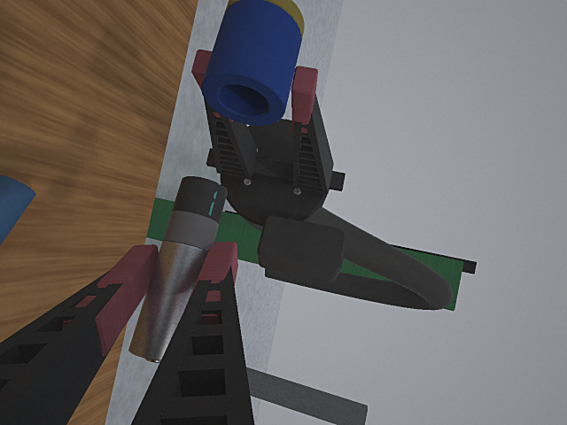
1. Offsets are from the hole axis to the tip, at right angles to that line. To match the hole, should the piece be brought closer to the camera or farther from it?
Closer

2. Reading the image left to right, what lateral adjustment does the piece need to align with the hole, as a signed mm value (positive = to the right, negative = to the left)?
+4.2 mm

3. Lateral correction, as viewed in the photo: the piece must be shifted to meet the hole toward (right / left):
Right
